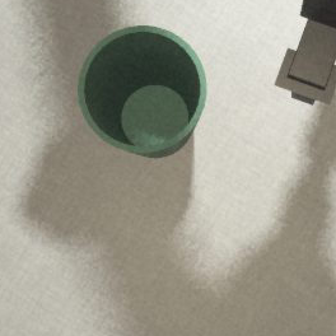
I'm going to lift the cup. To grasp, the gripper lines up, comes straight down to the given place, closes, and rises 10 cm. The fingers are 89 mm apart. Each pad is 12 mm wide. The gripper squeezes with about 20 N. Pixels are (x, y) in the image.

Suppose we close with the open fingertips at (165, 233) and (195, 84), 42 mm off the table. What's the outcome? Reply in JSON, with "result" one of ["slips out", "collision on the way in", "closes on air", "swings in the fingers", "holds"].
{"result": "collision on the way in"}
